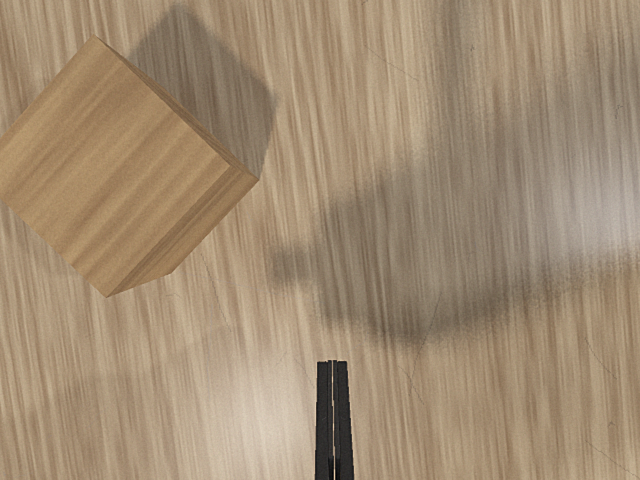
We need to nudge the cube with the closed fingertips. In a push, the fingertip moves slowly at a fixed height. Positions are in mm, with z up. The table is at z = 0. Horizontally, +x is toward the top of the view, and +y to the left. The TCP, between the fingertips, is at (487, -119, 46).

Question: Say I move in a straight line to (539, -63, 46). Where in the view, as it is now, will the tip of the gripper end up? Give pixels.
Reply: (157, 216)

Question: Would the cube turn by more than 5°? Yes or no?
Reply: No
